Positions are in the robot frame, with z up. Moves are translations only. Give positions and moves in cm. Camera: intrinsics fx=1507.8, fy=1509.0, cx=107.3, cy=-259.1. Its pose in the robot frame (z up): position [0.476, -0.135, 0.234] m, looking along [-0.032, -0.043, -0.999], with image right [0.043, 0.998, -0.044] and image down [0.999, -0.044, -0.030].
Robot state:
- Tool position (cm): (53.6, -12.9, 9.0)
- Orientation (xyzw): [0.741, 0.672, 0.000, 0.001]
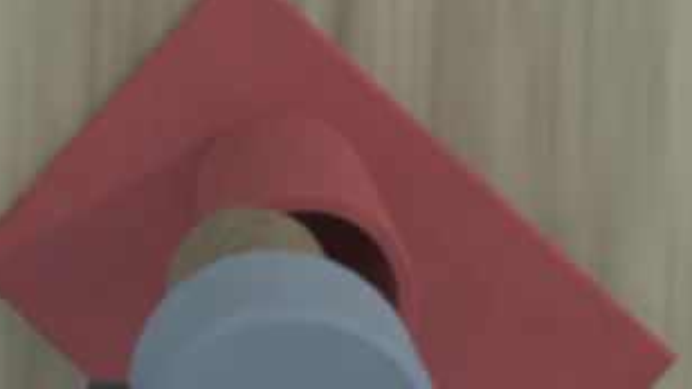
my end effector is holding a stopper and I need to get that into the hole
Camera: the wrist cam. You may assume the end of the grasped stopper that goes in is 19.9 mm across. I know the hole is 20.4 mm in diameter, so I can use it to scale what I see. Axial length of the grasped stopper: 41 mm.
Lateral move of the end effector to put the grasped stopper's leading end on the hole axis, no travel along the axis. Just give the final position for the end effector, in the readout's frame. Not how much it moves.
(53.9, -12.2, 9.0)
